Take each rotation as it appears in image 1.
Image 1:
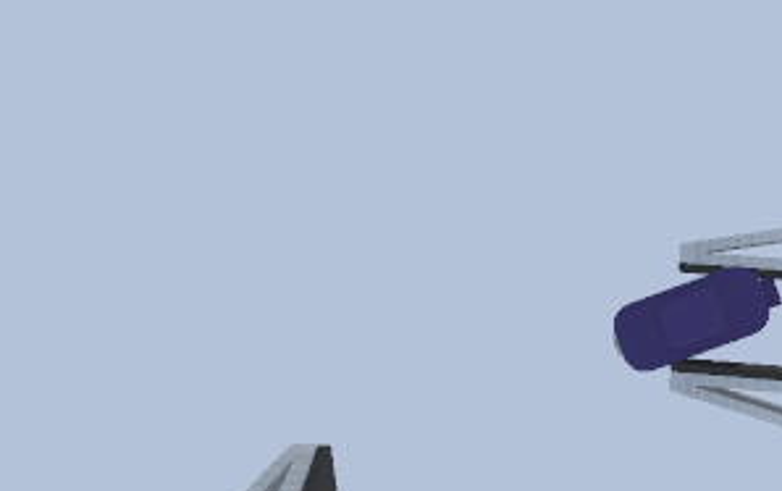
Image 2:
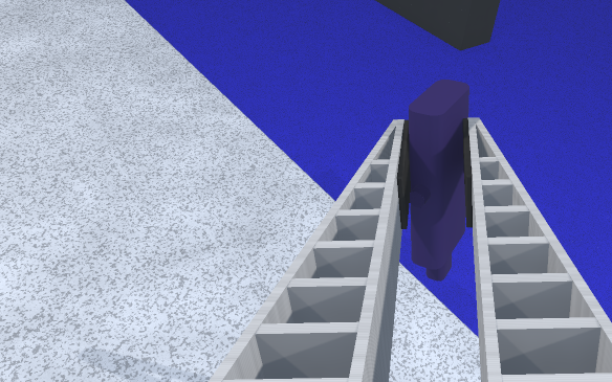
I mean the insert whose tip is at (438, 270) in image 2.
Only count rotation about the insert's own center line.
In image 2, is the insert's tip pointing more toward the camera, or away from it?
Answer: away
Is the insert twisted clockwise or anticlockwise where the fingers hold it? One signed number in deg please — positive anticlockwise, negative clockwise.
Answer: 24
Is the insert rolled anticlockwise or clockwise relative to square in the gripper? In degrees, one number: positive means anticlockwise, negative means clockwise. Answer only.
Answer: 24
